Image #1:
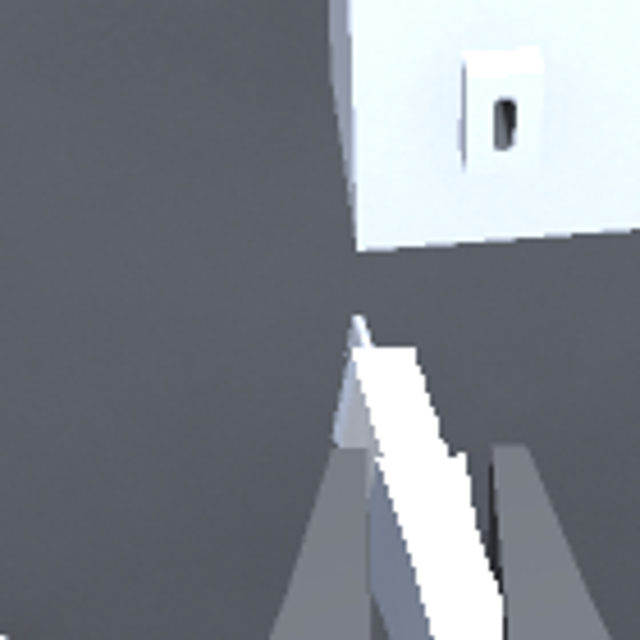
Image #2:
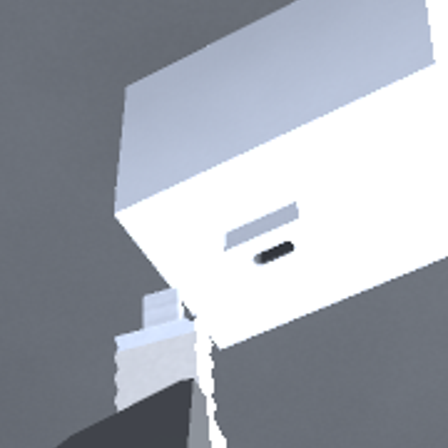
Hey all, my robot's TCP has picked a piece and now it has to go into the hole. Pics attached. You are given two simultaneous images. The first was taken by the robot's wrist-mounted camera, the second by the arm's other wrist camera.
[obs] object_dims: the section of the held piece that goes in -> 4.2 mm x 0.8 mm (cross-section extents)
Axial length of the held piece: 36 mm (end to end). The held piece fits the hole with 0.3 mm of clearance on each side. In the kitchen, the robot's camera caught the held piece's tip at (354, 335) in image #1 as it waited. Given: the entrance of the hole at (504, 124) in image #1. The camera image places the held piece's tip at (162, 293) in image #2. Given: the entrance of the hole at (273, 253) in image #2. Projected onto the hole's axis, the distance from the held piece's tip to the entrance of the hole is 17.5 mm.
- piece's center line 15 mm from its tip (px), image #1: (396, 471)
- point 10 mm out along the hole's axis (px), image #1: (522, 201)
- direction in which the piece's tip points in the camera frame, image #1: [-0.22, -0.70, 0.68]
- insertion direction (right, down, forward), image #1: [-0.11, -0.72, 0.69]
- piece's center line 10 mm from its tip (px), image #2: (164, 367)
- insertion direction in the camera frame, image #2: [0.05, -0.73, 0.68]
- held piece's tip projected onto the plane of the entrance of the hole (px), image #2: (168, 189)
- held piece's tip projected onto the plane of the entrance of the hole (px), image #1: (334, 194)

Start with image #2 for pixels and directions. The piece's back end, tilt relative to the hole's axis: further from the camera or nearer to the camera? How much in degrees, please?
5° further

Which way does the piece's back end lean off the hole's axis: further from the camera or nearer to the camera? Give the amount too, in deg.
5° further

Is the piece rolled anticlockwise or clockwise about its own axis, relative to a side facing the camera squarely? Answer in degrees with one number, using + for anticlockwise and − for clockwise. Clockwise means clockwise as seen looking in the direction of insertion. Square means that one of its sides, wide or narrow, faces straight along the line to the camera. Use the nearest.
20

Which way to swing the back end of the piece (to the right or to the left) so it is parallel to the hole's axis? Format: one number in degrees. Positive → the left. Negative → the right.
3

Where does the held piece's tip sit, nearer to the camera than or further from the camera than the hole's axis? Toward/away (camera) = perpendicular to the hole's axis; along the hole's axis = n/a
nearer

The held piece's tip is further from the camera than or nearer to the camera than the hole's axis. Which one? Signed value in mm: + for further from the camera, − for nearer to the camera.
-9.0

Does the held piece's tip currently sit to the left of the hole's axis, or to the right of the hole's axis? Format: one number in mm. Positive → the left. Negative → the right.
12.1

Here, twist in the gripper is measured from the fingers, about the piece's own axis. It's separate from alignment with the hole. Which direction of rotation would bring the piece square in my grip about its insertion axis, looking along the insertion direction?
Counterclockwise

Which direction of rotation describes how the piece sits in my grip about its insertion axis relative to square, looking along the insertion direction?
Clockwise

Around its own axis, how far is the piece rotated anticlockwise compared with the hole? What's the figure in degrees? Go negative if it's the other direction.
-11

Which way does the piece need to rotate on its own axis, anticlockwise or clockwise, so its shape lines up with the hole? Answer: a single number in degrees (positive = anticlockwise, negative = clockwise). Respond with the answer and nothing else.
11

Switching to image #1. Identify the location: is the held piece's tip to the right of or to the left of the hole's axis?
left

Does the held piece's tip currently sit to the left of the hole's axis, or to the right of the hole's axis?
left

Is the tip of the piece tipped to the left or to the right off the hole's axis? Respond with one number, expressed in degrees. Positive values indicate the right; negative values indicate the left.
-6
